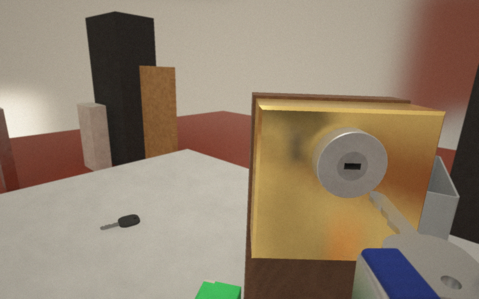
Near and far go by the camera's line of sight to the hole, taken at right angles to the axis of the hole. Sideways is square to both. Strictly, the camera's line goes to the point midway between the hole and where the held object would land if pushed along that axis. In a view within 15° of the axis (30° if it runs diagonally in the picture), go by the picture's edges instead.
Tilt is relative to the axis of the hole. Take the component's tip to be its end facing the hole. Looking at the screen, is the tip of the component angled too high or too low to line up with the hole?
Too high
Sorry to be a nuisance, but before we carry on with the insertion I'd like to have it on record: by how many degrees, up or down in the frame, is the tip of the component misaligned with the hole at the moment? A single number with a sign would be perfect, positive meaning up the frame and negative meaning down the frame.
+4°
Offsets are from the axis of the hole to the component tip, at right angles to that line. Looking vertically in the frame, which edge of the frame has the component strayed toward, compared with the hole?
The bottom edge
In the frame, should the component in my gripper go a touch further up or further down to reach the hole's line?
up
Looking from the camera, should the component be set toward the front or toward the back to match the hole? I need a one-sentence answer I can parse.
It should be set toward the front.
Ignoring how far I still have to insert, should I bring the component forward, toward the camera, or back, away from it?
I should bring it forward.
